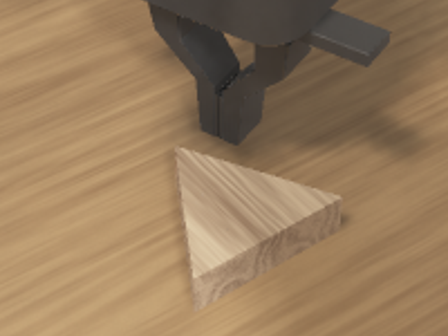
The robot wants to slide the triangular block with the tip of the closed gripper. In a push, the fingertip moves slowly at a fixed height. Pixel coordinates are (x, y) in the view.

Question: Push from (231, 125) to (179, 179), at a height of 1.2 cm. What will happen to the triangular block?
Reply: It slides, and turns counterclockwise by about 30° (seen from above).
